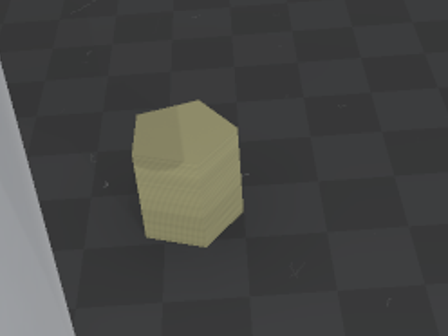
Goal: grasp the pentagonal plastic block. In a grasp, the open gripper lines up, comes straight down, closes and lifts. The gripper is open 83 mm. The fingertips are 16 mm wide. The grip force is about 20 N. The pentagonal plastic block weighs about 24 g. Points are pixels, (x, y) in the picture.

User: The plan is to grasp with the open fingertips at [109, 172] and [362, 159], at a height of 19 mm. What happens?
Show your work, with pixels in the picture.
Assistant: Way in: clear.
The fingers overlap it by 15 mm from their tips.
Width at the pads: 32 mm
Once gripped, the pads press on it head-on.
Weight: about 24 g
Center of mass: [185, 174], 1 mm horizontally from the middle of where it's gripped
The pads can hold that.
Answer: It's held firmly, and lifts cleanly.
